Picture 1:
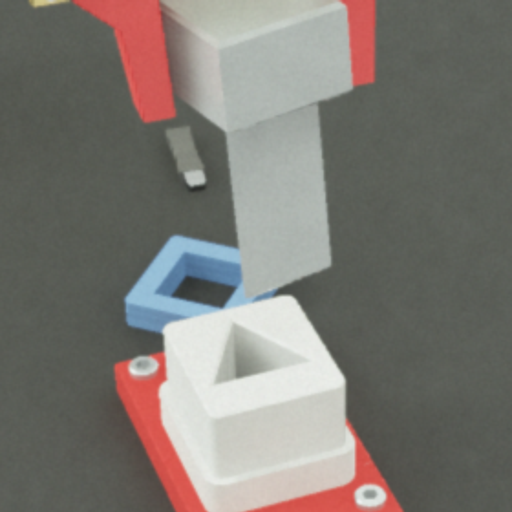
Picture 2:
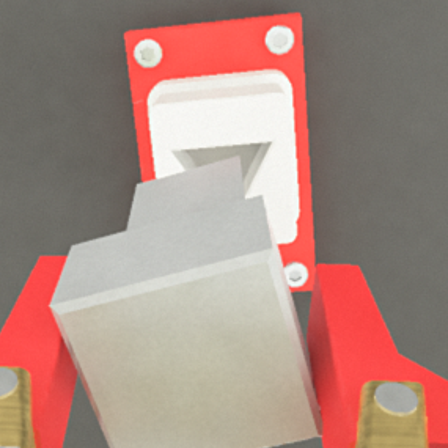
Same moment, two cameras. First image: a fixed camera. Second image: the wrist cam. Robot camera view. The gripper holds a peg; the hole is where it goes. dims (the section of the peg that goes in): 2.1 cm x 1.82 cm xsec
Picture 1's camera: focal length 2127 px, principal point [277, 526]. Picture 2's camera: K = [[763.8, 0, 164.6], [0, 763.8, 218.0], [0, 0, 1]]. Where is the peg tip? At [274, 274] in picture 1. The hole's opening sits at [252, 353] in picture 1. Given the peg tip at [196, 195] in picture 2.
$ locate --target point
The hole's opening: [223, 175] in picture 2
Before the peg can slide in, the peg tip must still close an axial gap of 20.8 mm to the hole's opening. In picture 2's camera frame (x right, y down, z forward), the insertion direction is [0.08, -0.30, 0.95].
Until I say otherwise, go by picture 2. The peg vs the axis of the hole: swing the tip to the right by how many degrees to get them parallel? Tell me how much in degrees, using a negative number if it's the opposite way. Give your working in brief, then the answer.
Tip at [196, 195]
50 mm back along its center line: [193, 328]
If it were straight, that would be at [180, 294]
The difference has a component of 13.3 px to the right
At about 7.2 px/mm, that's 13.3 / 7.2 = 1.8 mm
Its back end leans asin(1.8 / 50) = 2° that way, so its tip points to the left
Answer: 2
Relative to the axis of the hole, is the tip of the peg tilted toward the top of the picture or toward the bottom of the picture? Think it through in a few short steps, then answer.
Tip at [196, 195]
50 mm back along its center line: [193, 328]
If it were straight, that would be at [180, 294]
The difference has a component of 34.2 px toward the bottom of the picture
At about 6.6 px/mm, that's 34.2 / 6.6 = 5.2 mm
Its back end leans asin(5.2 / 50) = 6° that way, so its tip points toward the top of the picture
Answer: Up
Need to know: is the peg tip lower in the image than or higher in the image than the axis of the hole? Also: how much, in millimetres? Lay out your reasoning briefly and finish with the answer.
Tip at [196, 195], hole at [223, 175]
Gap along the axis ≈ 20.8 mm
Pushed straight in, it lands at [200, 170]
Its miss has a component of 4.1 px toward the top of the picture
Scale that way ≈ 4.3 px/mm
Offset = 4.1 / 4.3 = 1.0 mm
Answer: 1.0 mm higher
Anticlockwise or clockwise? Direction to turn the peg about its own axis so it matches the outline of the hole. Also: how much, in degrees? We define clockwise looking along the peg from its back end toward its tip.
11 deg clockwise
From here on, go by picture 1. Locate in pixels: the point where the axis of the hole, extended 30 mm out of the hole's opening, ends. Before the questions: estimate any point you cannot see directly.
[247, 239]
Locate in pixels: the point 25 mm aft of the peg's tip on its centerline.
[263, 168]
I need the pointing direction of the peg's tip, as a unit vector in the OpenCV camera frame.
[0.09, 0.79, 0.61]
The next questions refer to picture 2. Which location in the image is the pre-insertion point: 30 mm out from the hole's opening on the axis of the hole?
[221, 214]
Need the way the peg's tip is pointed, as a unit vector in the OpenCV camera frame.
[0.05, -0.40, 0.92]
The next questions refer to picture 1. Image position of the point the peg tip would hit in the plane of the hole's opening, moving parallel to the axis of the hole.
[277, 352]
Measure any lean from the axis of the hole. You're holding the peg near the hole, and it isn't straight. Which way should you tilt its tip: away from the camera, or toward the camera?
away
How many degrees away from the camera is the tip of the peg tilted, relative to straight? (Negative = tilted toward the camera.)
-5°
